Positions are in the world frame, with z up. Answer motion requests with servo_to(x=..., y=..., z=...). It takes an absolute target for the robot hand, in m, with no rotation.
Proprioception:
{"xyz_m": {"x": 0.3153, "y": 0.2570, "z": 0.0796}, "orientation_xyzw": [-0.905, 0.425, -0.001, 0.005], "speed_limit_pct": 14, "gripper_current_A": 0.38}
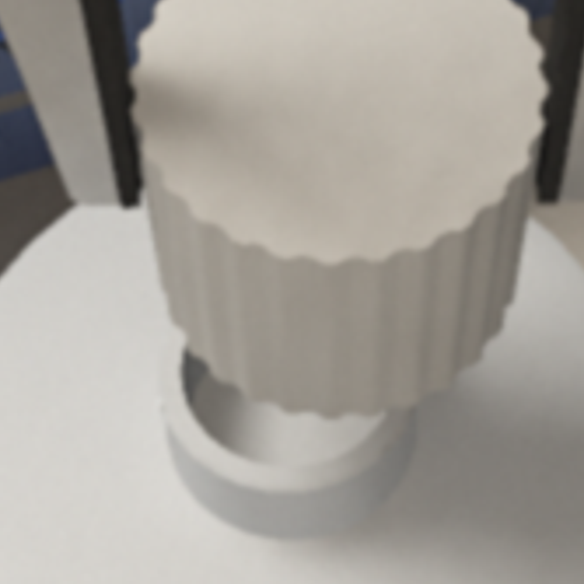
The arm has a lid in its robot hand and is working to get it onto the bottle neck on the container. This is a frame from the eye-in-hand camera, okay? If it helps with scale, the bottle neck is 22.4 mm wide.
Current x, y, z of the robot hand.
{"x": 0.3153, "y": 0.2570, "z": 0.0796}

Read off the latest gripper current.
0.38 A
